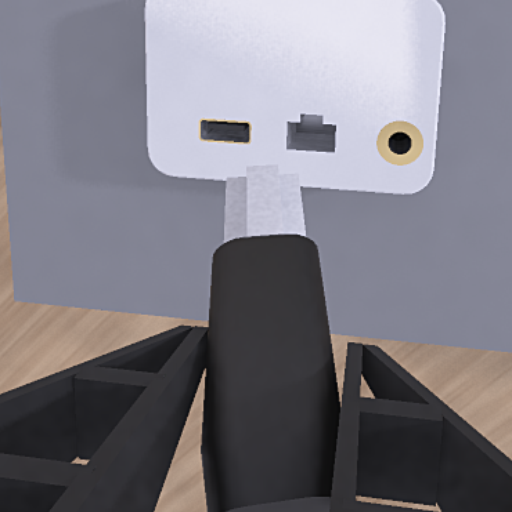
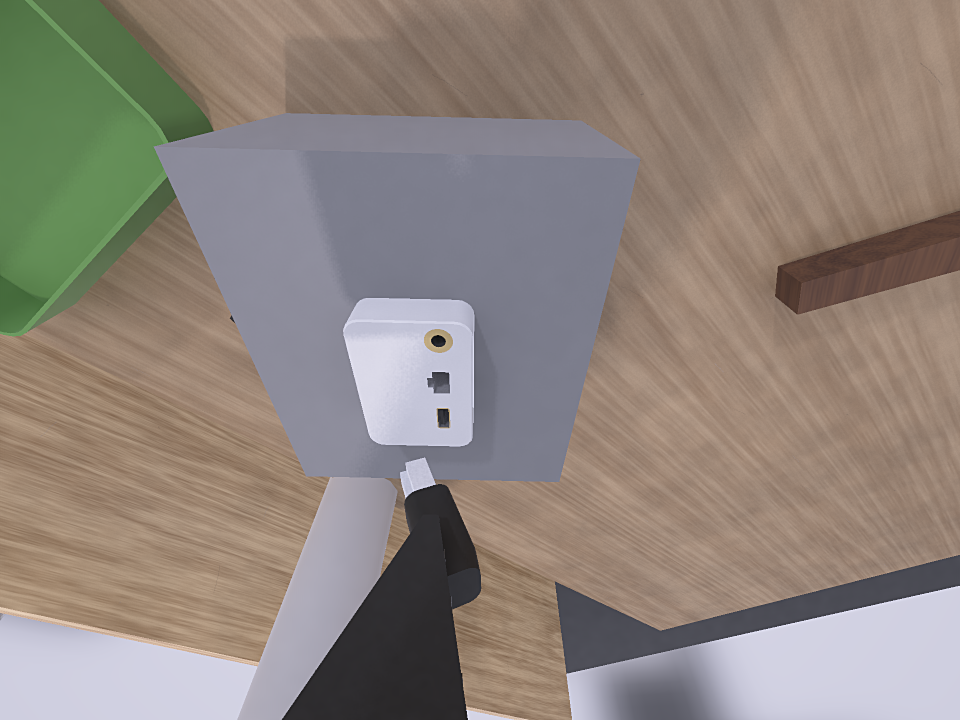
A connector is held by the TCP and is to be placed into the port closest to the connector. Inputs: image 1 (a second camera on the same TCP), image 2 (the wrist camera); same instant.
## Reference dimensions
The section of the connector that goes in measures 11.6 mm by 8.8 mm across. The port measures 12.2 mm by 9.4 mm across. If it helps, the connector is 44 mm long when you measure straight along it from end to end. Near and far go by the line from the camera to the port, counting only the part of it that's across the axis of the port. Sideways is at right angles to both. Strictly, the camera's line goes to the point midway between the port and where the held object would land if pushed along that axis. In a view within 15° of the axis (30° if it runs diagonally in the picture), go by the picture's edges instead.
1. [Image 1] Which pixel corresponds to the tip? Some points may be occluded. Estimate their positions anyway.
(263, 188)

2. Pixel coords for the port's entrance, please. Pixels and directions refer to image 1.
(311, 137)

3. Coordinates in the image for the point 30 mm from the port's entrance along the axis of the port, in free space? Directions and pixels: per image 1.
(290, 183)

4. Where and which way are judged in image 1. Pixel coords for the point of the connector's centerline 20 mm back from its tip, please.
(267, 297)

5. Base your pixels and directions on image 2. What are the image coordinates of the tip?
(416, 473)

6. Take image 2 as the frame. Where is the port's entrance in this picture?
(441, 383)

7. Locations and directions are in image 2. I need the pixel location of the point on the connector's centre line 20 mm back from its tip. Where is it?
(431, 516)

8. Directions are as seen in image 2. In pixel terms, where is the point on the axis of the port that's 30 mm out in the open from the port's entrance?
(432, 438)

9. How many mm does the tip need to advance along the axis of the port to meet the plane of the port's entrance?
43.0 mm

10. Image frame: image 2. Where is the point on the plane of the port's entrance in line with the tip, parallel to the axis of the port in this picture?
(431, 387)

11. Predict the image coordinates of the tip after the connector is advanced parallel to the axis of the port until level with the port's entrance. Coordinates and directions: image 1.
(301, 120)

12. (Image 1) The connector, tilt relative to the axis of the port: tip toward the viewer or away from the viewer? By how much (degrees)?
16 degrees toward

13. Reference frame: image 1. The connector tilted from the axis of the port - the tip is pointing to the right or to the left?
Left

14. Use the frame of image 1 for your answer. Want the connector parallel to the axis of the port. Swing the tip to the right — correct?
Yes

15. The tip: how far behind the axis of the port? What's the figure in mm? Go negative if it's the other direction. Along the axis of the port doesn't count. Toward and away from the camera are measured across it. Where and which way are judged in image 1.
-2.7

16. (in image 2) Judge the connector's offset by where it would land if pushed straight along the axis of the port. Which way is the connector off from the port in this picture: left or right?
left

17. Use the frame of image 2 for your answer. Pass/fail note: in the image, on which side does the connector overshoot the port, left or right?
Left

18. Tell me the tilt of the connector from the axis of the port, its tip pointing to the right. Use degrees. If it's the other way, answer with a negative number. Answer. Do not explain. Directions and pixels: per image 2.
-19

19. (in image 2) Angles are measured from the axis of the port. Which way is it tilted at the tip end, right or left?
left
